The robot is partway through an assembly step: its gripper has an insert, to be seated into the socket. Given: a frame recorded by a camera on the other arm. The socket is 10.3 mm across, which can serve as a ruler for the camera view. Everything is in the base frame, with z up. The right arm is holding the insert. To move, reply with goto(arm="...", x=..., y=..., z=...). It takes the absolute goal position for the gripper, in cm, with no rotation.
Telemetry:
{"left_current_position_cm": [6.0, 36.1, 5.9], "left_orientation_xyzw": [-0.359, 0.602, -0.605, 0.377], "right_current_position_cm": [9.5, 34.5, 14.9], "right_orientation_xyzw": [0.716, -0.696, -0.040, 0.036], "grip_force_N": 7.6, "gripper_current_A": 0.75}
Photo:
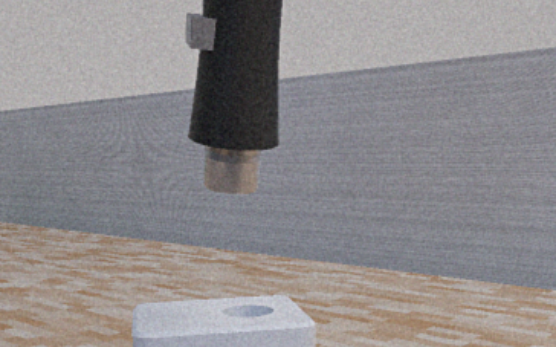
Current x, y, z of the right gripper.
[9.5, 34.5, 14.9]

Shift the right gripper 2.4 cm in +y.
goto(arm="right", x=9.5, y=36.9, z=14.9)
